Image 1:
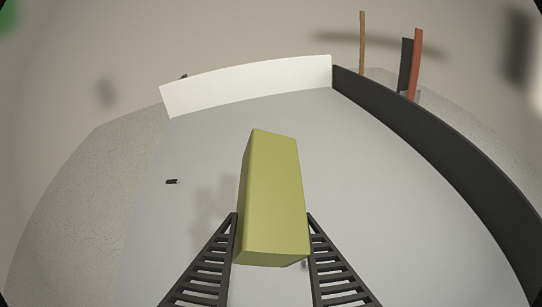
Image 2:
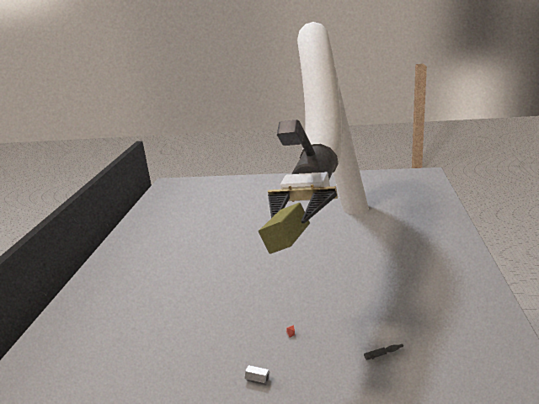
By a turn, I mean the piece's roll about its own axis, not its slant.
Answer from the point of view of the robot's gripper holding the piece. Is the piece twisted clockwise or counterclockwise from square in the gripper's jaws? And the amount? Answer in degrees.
Clockwise, 18.7°

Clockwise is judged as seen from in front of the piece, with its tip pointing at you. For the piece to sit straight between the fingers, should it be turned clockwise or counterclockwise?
Clockwise

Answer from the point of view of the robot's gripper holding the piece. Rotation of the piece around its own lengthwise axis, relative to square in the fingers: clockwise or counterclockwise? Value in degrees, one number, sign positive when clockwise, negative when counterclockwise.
18.7
